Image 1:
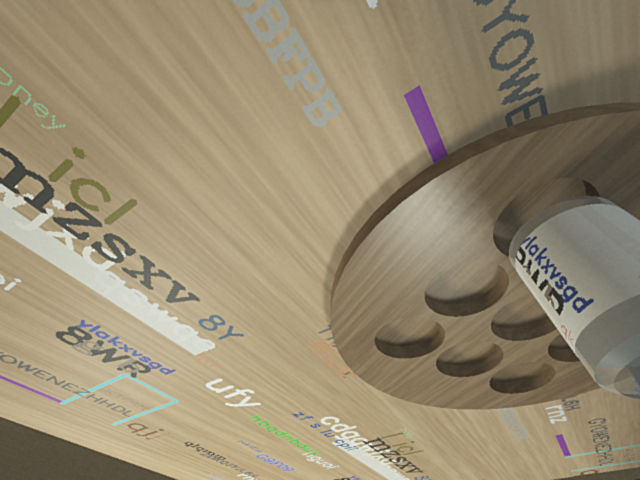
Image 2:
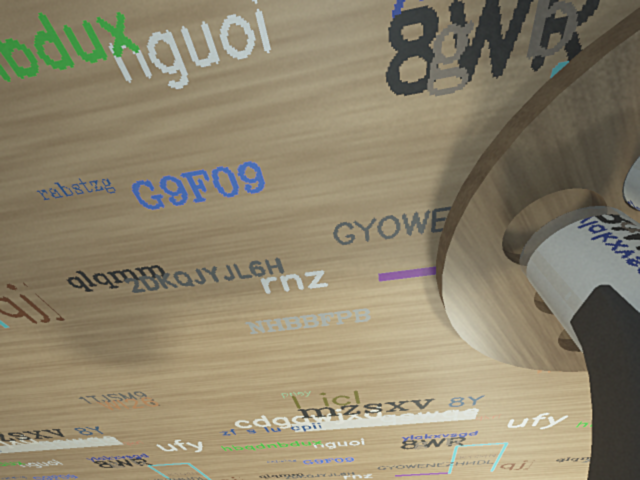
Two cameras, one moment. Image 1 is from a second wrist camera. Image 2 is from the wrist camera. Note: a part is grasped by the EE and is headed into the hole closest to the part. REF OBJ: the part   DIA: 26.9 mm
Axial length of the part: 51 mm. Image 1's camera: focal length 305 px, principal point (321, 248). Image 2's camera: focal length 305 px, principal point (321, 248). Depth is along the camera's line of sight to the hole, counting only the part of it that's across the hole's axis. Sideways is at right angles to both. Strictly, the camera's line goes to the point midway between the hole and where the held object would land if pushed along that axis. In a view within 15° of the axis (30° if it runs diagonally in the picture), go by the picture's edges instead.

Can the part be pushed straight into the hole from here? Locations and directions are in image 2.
Yes. It's lined up and straight, so guide it straight in.
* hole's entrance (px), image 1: (544, 222)
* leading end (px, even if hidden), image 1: (558, 236)
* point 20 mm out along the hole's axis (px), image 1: (591, 268)
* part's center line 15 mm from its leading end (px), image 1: (595, 273)
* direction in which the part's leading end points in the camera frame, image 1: [0.02, -0.62, 0.79]
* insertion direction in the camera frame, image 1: [0.02, -0.62, 0.79]
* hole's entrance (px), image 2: (552, 231)
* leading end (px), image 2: (567, 243)
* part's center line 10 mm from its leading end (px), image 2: (592, 267)
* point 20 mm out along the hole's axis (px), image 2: (600, 278)
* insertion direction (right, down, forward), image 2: [0.00, -0.63, 0.78]
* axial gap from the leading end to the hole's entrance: 6.3 mm
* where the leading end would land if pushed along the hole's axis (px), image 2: (554, 230)
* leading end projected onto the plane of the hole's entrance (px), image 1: (545, 223)

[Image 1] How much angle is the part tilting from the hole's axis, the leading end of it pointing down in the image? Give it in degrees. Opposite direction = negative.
0
